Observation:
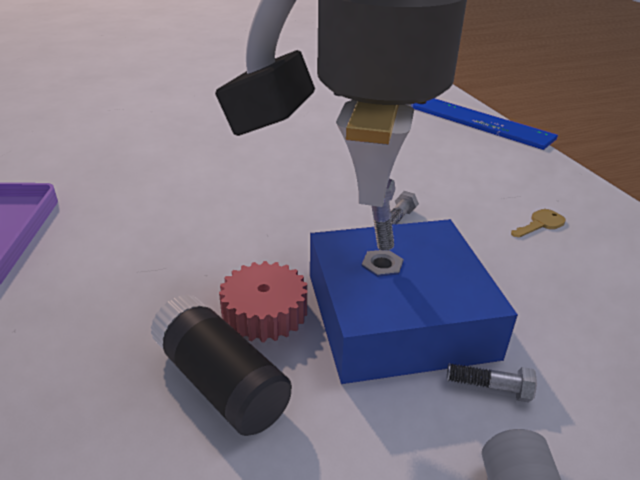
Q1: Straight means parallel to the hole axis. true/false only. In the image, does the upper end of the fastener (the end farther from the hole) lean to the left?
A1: true
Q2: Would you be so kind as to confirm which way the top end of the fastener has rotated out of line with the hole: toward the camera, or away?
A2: Toward
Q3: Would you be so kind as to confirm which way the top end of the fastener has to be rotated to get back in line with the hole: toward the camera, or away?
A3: Away
